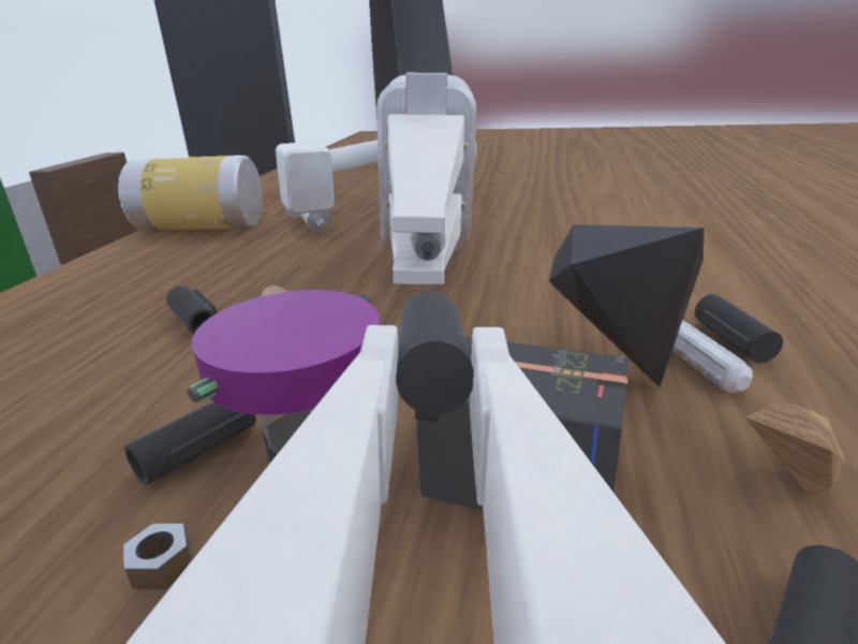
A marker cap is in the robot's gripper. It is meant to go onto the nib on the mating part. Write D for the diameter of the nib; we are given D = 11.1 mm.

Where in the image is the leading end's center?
(429, 319)
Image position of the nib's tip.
(427, 254)
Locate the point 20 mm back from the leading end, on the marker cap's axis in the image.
(432, 342)
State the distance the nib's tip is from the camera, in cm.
21.1 cm
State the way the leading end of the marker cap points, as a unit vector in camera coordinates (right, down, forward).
[-0.02, -0.28, 0.96]
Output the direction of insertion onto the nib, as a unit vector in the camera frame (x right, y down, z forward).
[0.02, -0.43, 0.90]
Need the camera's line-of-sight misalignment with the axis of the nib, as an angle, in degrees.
19
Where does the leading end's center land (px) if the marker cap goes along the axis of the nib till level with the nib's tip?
(432, 247)
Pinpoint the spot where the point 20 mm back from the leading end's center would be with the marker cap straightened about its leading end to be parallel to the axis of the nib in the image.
(428, 355)
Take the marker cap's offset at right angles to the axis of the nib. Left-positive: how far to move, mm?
1.8 mm
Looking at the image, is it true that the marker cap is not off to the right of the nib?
No
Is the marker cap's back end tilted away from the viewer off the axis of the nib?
No
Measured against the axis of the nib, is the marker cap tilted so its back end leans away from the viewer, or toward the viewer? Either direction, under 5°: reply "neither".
Toward
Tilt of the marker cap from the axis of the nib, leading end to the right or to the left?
Left
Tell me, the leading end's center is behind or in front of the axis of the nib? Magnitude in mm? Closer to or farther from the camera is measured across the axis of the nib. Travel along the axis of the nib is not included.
3.1 mm in front
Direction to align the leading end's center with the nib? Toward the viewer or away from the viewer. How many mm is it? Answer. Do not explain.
3.1 mm away
